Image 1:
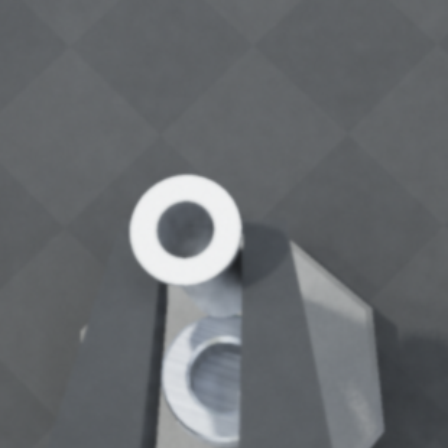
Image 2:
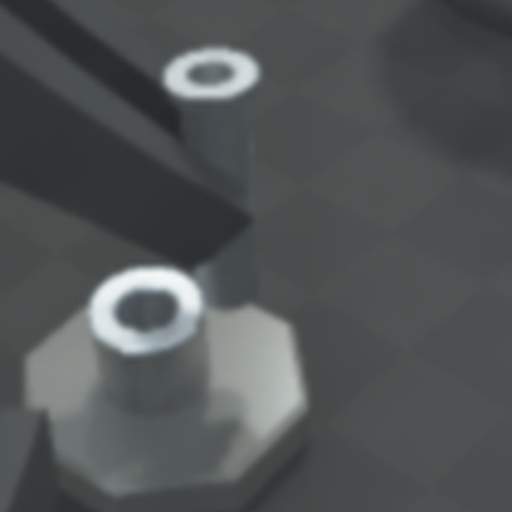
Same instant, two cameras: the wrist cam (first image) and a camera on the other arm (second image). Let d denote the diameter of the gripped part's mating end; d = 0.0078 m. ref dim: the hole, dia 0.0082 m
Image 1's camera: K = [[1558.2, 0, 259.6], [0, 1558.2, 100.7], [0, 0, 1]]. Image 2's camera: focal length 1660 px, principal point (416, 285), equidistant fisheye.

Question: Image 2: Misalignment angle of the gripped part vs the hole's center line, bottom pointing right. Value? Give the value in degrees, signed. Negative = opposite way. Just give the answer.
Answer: -0.7

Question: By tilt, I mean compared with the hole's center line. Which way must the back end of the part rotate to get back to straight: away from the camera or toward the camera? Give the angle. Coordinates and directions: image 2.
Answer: Toward the camera, 5.0°
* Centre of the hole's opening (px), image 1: (224, 376)
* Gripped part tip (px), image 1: (222, 283)
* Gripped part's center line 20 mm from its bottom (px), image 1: (200, 252)
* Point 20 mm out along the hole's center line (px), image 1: (220, 356)
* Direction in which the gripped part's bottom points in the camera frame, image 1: [0.09, 0.28, 0.96]
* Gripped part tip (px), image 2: (228, 291)
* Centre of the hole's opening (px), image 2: (145, 307)
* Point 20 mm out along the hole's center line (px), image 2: (128, 185)
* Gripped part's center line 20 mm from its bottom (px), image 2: (217, 159)
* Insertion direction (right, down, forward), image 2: [-0.01, 0.73, 0.69]
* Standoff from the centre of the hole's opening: 1.5 mm
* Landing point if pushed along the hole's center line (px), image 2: (229, 300)
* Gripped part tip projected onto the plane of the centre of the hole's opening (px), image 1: (222, 285)
